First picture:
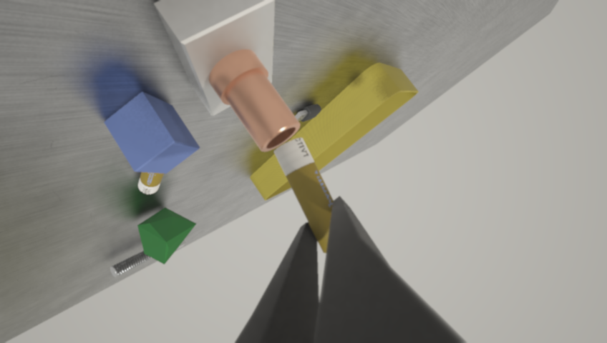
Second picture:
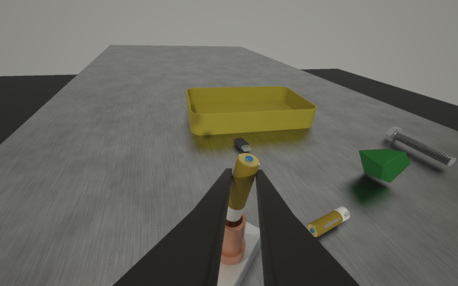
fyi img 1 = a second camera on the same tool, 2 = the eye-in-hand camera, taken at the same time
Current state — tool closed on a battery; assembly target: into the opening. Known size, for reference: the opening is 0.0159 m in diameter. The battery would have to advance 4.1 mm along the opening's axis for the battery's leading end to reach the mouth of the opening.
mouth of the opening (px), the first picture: (281,138)
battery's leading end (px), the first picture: (287,144)
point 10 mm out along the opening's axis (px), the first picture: (293,156)
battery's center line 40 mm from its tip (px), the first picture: (327,225)
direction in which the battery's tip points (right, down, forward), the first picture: [-0.44, -0.89, 0.07]
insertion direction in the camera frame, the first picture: [-0.57, -0.81, 0.12]
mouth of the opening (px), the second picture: (232,218)
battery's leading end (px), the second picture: (231,213)
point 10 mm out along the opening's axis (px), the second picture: (233,208)
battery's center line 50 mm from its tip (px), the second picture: (248,159)
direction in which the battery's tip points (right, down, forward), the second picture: [-0.21, 0.83, 0.51]
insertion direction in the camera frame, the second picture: [-0.05, 0.85, 0.52]
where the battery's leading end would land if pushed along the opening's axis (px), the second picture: (231,217)
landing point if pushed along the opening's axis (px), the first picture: (282,137)
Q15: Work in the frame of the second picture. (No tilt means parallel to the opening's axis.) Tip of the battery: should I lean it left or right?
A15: Right.
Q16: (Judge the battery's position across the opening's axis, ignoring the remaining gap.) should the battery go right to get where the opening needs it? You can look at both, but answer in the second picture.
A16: yes
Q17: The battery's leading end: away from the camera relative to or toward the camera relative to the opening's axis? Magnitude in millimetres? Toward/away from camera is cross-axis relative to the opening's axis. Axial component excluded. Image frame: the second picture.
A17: away, 0.6 mm
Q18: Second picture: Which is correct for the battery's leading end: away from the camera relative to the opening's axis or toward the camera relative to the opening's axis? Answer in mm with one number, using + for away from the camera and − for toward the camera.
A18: +0.6
